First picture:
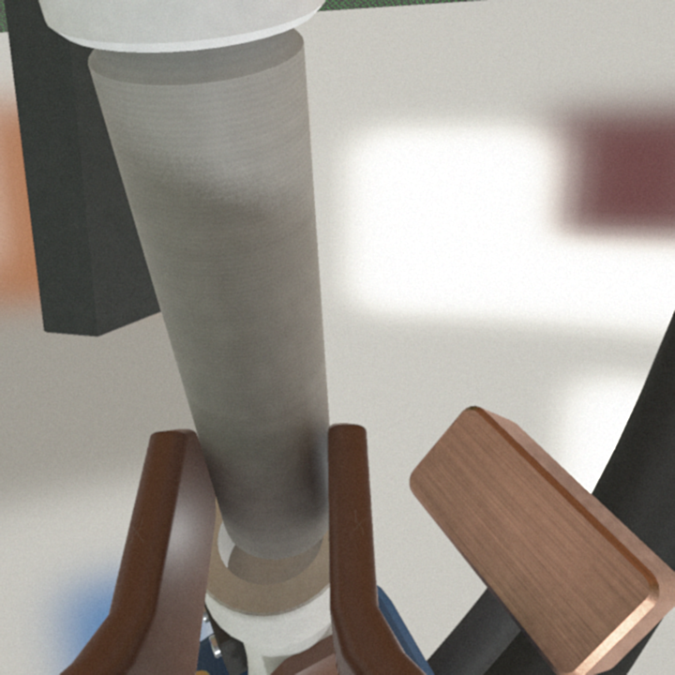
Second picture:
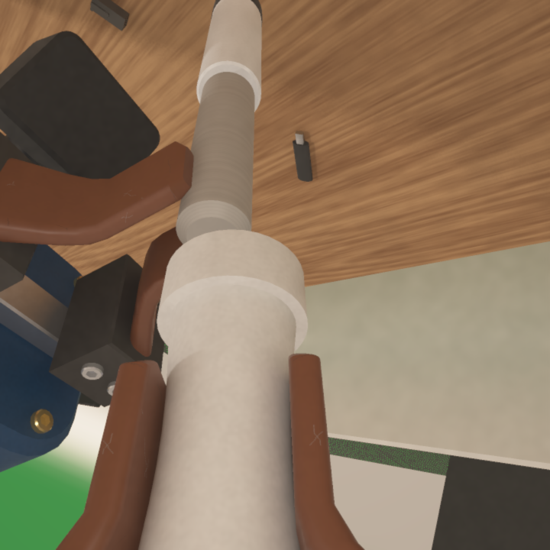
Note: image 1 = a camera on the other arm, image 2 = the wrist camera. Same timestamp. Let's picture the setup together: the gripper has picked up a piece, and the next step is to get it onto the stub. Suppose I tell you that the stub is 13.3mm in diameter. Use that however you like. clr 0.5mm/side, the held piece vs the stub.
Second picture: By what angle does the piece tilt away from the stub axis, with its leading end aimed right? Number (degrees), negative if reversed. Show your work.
Leading end at (235, 280)
30 mm back along its center line: (225, 465)
If it were straight, that would be at (225, 465)
The difference has a component of 0.0 px right
At about 8.58 px/mm, that's 0.0 / 8.58 = 0.0 mm
Its back end leans asin(0.0 / 30) = 0° that way
So: 0
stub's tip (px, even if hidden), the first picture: (280, 515)
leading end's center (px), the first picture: (270, 533)
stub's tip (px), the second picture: (213, 237)
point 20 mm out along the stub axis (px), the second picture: (203, 328)
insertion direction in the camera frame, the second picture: [-0.02, -0.70, 0.71]
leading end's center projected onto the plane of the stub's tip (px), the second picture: (237, 239)
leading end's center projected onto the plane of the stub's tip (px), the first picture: (262, 491)
